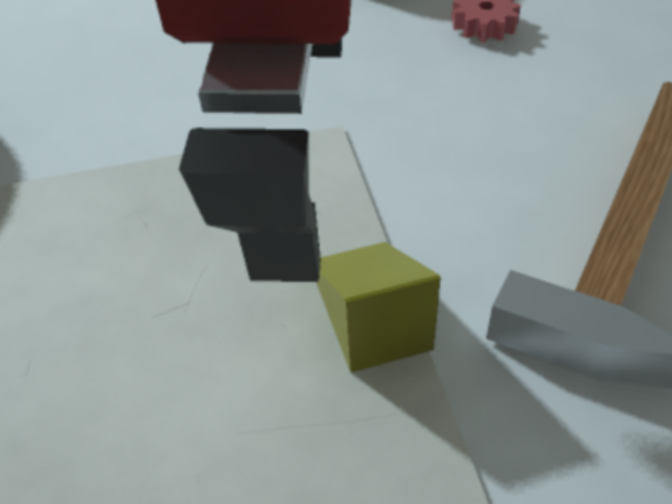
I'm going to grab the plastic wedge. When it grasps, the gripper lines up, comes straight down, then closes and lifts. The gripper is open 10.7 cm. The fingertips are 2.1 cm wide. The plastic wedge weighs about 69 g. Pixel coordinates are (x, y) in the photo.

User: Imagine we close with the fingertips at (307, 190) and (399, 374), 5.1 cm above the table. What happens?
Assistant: The fingers miss it, and close on air.
